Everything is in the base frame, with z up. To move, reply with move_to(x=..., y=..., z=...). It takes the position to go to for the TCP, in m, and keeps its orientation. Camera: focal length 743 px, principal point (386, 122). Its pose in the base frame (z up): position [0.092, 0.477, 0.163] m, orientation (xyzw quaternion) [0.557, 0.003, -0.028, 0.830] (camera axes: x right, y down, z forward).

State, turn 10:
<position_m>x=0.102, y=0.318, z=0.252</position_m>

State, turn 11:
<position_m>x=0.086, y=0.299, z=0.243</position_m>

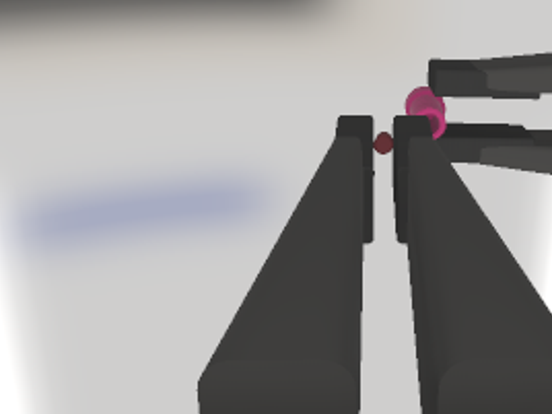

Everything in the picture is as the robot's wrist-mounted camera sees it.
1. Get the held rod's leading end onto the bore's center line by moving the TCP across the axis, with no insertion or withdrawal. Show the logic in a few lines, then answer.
Now at x=0.086, y=0.299, z=0.243
Move by x=0.014, y=-0.001, z=-0.004
x: 0.086 + 0.014 = 0.100
y: 0.299 - 0.001 = 0.298
z: 0.243 - 0.004 = 0.239
Final answer: move_to(x=0.100, y=0.298, z=0.239)
